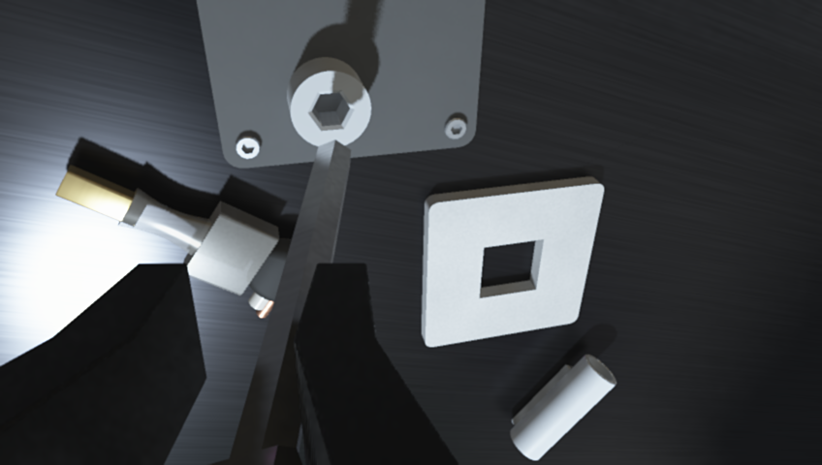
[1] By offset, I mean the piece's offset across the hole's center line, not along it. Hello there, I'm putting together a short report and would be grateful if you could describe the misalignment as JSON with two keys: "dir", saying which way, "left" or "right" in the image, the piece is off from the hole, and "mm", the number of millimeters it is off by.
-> {"dir": "left", "mm": 2.4}

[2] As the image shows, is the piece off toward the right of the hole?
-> No

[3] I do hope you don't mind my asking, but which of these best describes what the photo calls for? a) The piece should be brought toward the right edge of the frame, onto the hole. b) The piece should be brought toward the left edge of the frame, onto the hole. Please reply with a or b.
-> a

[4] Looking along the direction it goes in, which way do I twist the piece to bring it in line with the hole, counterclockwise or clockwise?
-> Twist it 23° clockwise.

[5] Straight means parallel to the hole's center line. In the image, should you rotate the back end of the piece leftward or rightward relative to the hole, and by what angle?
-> Rightward, 14°

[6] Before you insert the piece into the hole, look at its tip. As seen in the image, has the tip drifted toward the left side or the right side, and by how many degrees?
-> The right side, 14 degrees

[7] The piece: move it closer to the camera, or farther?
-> Closer
